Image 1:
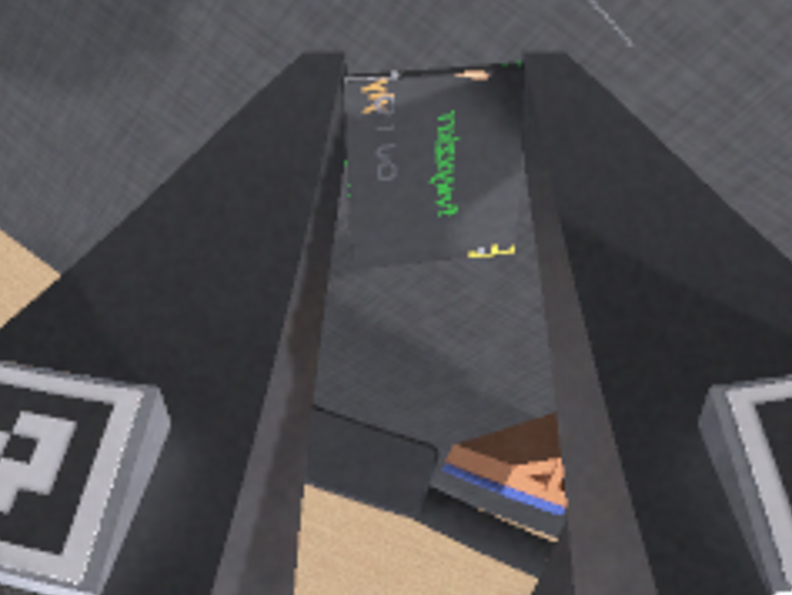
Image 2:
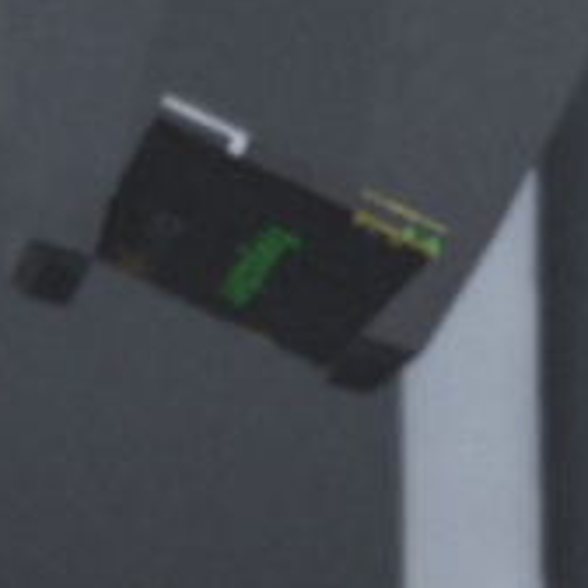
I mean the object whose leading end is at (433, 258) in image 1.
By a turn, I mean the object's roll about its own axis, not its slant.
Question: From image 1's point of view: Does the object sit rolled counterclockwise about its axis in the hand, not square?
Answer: Yes

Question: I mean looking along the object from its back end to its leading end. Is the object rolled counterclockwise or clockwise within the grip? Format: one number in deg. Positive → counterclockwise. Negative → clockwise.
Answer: 10

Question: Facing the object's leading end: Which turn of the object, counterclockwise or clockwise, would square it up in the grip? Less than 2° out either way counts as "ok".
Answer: Counterclockwise

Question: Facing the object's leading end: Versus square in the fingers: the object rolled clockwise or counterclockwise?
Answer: Clockwise
